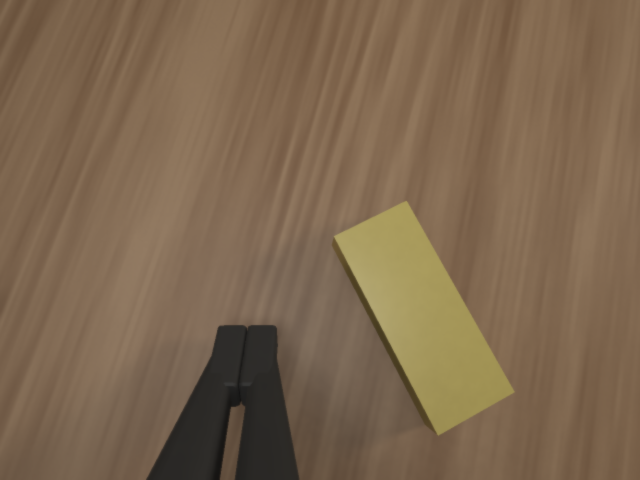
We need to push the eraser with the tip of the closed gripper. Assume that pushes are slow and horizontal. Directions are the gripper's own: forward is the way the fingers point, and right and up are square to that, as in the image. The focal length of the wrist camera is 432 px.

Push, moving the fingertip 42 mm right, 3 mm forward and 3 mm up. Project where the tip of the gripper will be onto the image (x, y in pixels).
(407, 318)

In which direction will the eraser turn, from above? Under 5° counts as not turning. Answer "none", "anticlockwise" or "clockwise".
none

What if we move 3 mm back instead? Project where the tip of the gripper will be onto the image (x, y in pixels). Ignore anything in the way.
(247, 343)

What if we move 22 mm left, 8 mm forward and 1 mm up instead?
(168, 313)
